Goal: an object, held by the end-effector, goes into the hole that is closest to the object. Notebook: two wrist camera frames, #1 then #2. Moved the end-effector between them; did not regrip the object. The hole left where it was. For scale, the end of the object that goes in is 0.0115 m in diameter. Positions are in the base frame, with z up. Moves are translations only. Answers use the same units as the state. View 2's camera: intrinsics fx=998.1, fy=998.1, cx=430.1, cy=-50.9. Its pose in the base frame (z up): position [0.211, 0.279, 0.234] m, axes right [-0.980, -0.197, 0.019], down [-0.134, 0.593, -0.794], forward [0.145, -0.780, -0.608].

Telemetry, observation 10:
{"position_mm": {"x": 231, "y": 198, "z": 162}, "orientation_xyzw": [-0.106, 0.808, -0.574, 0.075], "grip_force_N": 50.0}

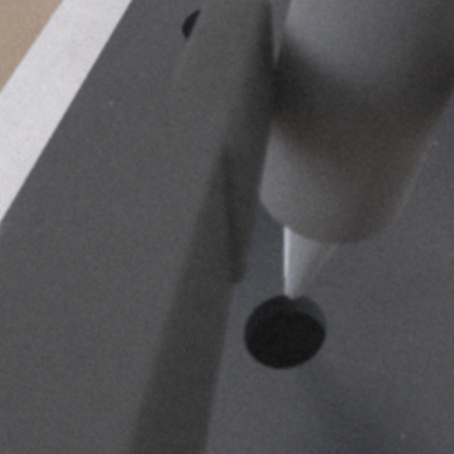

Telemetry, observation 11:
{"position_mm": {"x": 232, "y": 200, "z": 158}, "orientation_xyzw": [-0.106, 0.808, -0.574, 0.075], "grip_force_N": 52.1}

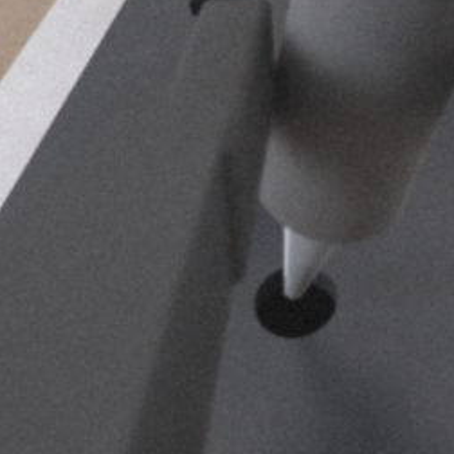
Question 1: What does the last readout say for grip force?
52.1 N

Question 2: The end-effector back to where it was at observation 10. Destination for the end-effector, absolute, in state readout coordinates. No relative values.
{"x": 231, "y": 198, "z": 162}

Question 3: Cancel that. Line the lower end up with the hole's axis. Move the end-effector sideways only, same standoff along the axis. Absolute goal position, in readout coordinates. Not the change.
{"x": 233, "y": 198, "z": 158}
